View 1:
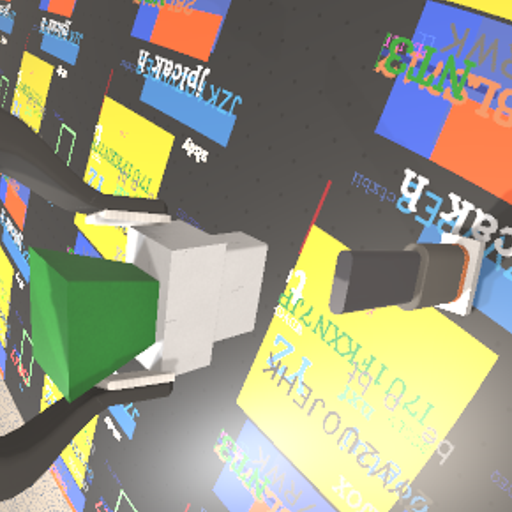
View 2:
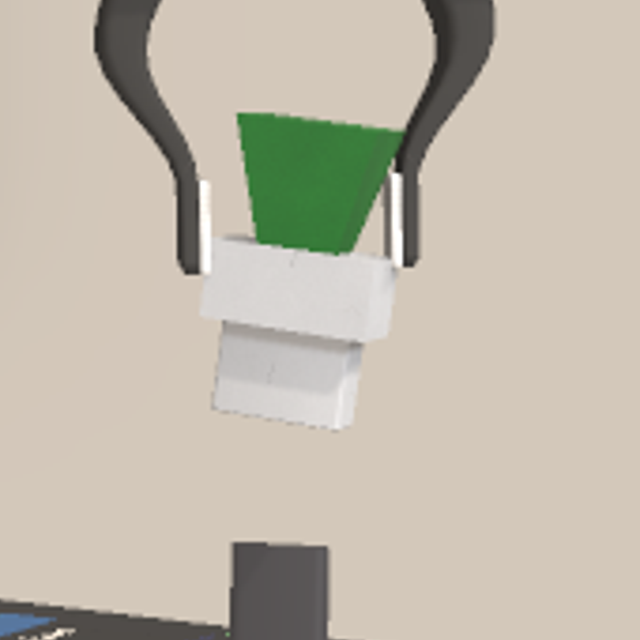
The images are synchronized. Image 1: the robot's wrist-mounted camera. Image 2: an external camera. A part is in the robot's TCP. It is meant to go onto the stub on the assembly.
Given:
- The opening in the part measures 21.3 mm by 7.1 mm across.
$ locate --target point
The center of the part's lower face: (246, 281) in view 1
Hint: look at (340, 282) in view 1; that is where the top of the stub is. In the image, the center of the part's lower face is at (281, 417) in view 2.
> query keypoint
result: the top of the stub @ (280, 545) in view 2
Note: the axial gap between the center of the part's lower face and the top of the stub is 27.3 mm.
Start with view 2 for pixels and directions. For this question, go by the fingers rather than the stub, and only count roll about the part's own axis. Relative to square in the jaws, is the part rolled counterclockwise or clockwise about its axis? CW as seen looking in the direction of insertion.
clockwise
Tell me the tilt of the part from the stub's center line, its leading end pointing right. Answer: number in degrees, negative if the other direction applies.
-6
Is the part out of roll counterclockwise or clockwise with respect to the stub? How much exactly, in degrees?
clockwise, 7°
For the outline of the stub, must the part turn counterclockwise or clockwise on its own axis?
counterclockwise
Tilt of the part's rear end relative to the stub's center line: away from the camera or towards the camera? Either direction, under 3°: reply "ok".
ok
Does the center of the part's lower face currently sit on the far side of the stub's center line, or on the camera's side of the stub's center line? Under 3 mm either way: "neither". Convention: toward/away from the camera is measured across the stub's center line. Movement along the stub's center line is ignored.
camera's side
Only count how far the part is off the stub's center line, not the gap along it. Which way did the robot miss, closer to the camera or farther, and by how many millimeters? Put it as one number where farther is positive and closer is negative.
-12.4 mm
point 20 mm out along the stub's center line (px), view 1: (297, 286)
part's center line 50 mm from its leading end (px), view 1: (81, 316)
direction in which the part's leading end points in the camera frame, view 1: [0.75, -0.18, 0.63]
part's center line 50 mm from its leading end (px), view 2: (315, 164)
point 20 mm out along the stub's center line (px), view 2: (283, 447)
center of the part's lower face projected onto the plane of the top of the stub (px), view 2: (278, 555)
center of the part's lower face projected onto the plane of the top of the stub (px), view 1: (308, 277)
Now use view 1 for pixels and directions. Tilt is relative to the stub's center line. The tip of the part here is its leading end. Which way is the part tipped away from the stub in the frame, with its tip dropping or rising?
rising
